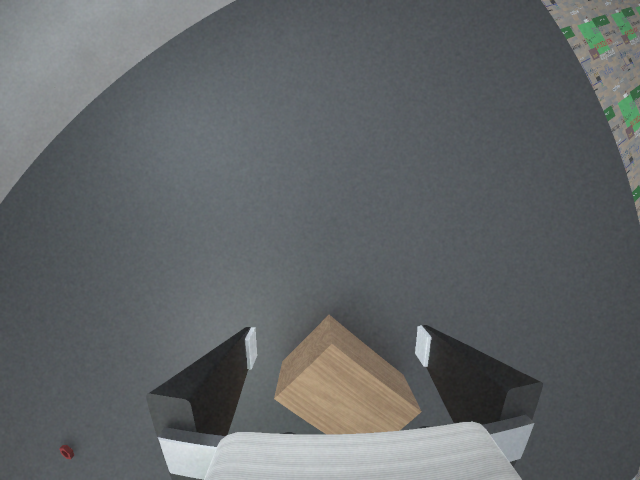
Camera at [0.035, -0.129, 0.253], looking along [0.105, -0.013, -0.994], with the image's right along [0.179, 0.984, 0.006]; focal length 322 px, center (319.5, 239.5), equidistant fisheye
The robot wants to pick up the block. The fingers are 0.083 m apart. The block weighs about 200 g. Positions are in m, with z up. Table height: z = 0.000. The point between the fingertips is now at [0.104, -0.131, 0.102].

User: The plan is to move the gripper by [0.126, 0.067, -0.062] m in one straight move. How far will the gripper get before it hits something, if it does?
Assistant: About 0.108 m

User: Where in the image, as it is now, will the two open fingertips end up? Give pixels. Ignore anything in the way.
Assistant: [386, 429] and [476, 417]
